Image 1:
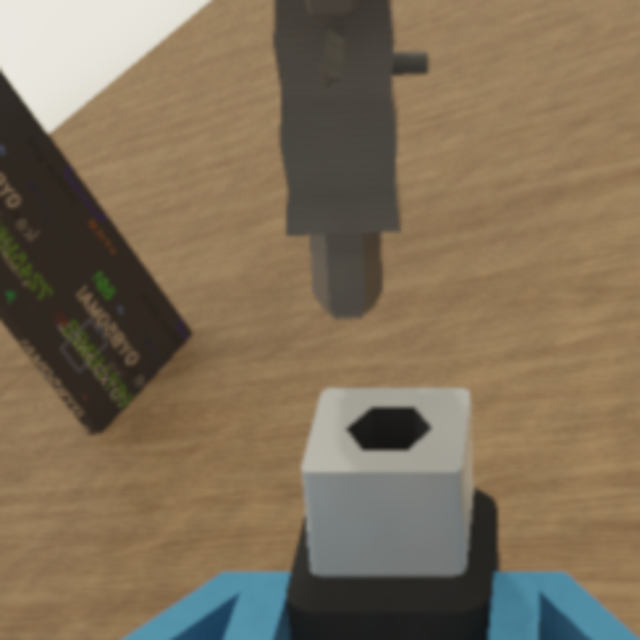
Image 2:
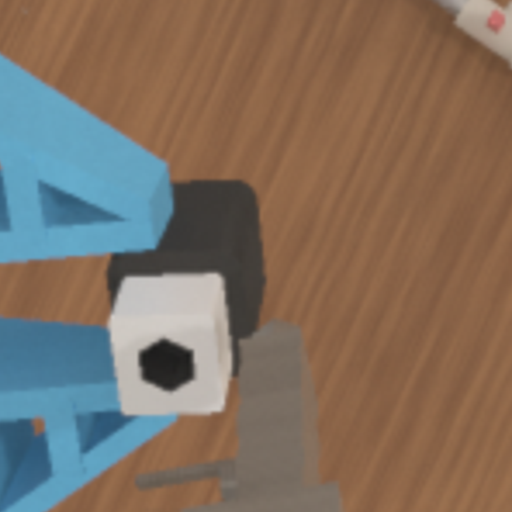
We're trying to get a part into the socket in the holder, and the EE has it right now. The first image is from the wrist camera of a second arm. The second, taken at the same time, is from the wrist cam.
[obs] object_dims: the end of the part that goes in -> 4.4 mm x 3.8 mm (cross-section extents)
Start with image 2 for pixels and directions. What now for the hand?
Swing the part's tail end 4° left, pivoting on its tip. Roll it 6° clockwise, as seen from its tail end. Shift the part 8.0 mm left and 5.9 mm away from the camera. Then slide it straight in.
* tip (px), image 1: [348, 308]
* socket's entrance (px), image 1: [389, 428]
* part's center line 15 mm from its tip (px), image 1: [337, 80]
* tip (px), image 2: [279, 336]
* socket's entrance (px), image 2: [167, 365]
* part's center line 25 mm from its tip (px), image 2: [279, 510]
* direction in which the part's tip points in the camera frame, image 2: [-0.09, -0.49, 0.87]
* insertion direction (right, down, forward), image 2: [-0.02, -0.49, 0.87]
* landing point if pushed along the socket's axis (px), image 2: [281, 322]
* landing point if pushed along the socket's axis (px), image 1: [351, 341]
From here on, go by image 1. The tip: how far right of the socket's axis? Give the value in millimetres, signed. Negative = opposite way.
-1.9
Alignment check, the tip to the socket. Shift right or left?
right
